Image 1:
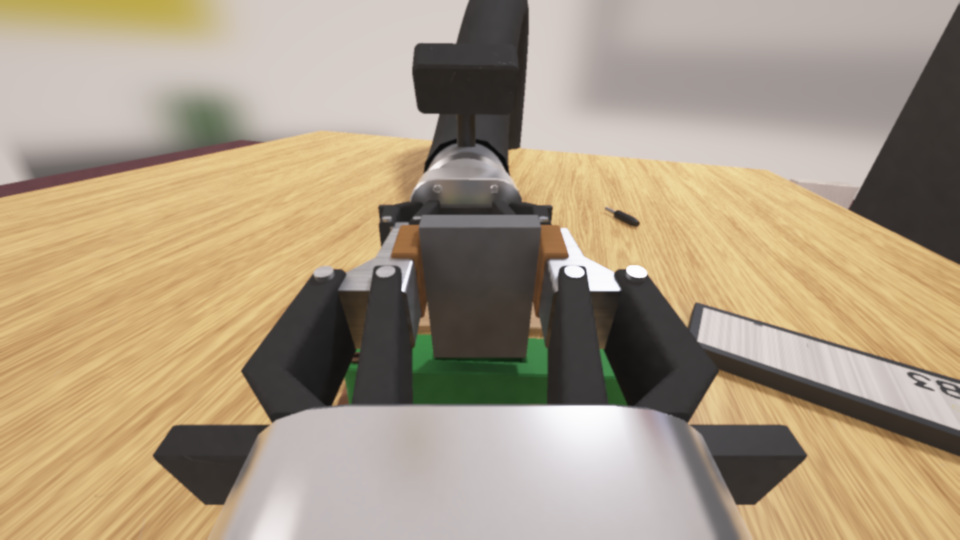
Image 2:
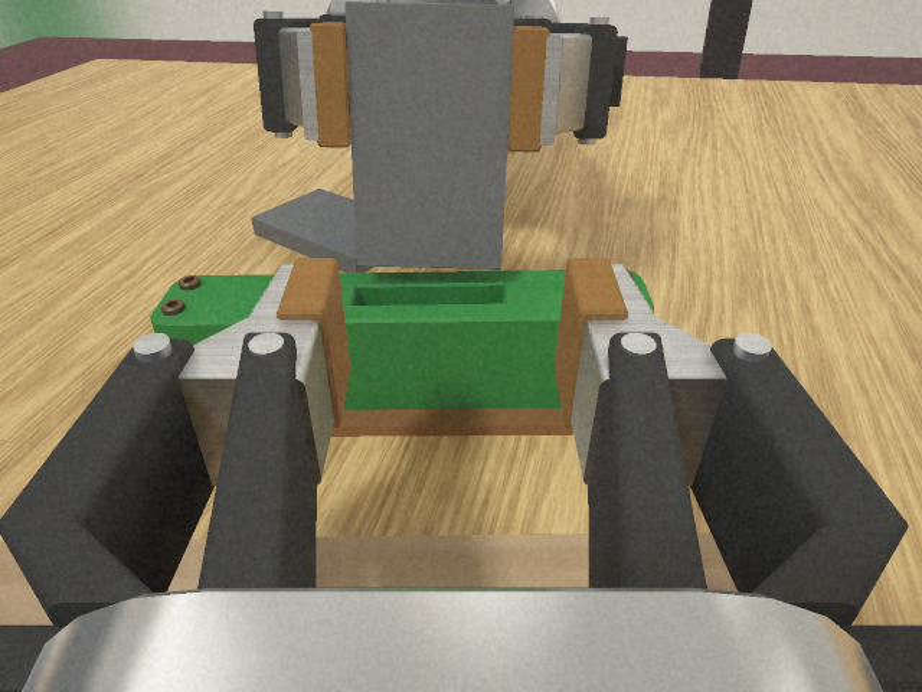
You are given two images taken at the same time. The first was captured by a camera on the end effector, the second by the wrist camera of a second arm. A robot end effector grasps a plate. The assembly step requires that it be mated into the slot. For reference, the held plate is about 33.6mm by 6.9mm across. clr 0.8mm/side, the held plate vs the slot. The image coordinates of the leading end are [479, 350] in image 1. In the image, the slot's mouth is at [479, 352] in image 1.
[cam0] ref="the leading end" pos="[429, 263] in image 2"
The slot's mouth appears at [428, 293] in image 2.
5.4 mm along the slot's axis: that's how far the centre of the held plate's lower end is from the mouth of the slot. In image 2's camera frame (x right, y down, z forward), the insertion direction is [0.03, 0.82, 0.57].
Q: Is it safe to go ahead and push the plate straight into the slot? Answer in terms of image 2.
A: No. Tilt the plate's top 3 deg left and 9 deg closer to the camera, pivoting on its leading end. Shift the plate 1 mm left and 5 mm closer to the camera. Then guide it straight in.
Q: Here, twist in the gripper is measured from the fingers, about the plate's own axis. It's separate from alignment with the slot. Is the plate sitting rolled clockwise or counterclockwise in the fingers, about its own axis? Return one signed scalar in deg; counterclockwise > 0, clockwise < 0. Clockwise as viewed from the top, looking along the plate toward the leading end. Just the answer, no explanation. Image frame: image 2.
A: 0
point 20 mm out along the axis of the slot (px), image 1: [482, 310]
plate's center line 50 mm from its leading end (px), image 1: [479, 236]
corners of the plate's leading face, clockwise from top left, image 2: [361, 256], [500, 260], [501, 269], [356, 266]
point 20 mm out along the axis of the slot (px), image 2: [424, 215]
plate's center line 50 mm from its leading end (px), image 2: [430, 31]
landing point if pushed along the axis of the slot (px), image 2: [430, 282]
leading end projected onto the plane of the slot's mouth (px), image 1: [479, 361]
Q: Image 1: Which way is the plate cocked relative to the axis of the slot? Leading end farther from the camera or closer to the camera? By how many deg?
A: farther, 10 deg
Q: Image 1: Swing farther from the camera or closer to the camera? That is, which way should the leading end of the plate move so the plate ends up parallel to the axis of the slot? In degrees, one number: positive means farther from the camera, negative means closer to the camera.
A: -10
